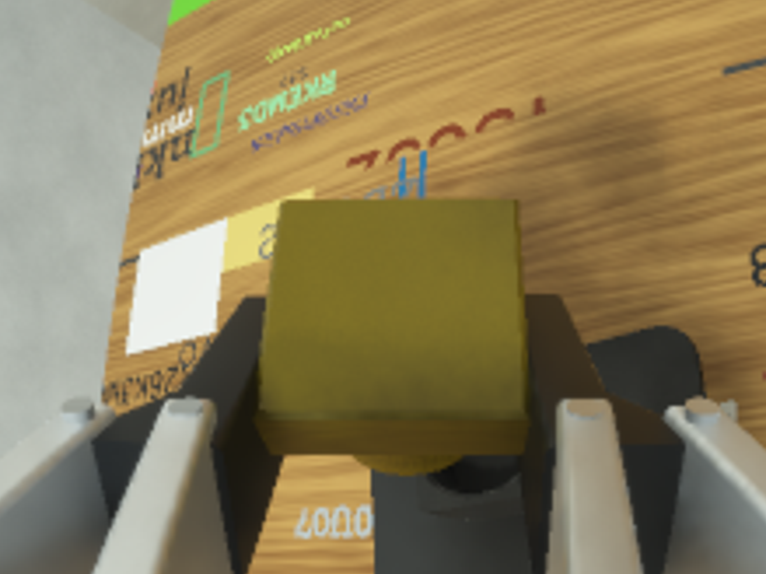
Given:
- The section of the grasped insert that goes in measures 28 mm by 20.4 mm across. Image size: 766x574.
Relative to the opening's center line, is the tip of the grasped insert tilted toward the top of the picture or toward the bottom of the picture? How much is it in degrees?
21° down
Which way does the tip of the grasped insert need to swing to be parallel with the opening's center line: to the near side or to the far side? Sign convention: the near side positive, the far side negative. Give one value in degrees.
27
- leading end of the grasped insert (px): [407, 427]
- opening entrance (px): [475, 447]
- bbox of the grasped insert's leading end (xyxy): [338, 382, 476, 475]
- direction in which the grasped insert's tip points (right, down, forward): [0.00, 0.46, 0.89]
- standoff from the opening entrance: 28.0 mm
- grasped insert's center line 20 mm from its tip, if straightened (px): [344, 406]
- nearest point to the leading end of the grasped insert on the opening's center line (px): [404, 424]
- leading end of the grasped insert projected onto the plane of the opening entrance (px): [477, 451]
